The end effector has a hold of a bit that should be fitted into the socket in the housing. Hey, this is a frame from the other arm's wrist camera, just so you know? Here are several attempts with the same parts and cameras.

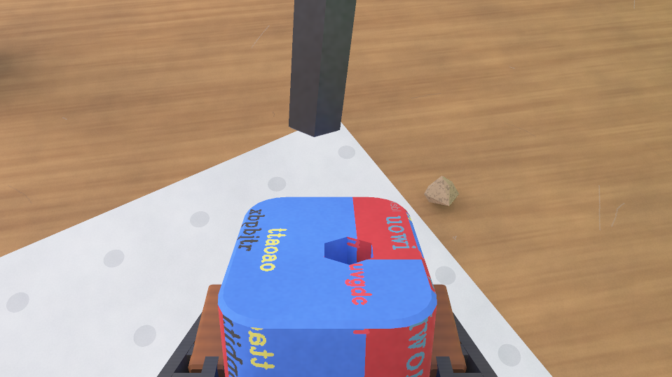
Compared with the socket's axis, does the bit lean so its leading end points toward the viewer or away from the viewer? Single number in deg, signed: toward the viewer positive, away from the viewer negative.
-18
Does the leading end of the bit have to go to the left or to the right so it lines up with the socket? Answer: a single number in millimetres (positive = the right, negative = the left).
5
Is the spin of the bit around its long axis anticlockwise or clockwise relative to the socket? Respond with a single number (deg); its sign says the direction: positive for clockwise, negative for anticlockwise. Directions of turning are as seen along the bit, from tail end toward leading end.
-1
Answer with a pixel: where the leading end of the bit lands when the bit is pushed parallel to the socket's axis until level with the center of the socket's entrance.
(315, 243)

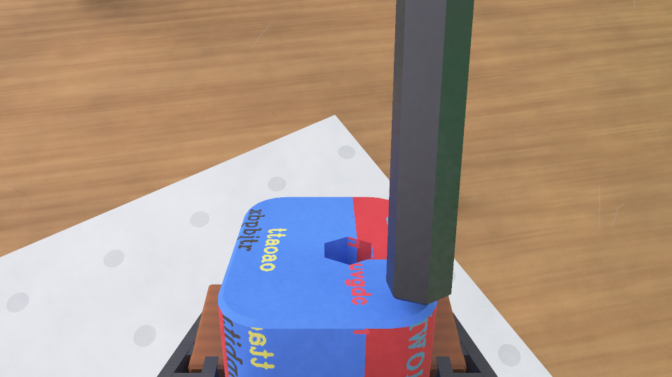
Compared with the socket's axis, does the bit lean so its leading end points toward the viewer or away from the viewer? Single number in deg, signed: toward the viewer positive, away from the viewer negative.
6
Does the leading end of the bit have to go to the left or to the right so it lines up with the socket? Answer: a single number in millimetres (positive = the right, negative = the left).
-10
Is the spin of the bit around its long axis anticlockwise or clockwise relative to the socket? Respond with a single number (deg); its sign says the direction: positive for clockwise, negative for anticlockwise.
-6
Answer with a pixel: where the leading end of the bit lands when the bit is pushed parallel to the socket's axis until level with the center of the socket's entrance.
(416, 309)

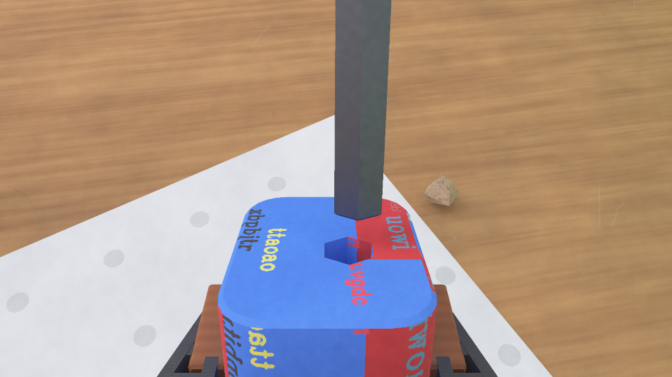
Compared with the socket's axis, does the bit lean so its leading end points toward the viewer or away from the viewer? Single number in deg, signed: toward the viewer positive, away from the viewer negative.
0
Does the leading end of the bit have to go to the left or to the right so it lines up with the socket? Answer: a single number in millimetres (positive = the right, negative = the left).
-1
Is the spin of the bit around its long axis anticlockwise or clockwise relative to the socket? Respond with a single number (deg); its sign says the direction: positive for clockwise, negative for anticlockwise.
2
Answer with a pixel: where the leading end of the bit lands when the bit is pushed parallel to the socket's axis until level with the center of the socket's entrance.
(356, 240)

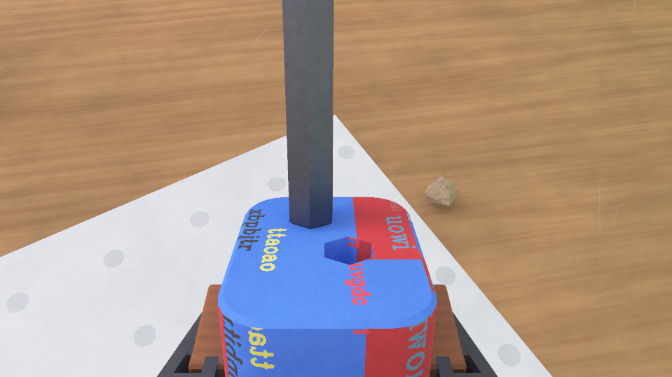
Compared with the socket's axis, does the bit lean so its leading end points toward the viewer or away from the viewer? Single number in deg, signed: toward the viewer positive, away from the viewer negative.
0
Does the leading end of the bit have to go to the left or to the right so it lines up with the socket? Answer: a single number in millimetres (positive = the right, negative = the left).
6
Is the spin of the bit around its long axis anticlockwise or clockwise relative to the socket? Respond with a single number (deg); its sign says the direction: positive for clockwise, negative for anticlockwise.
2
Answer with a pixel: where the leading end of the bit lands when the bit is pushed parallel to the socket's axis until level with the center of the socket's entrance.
(311, 220)
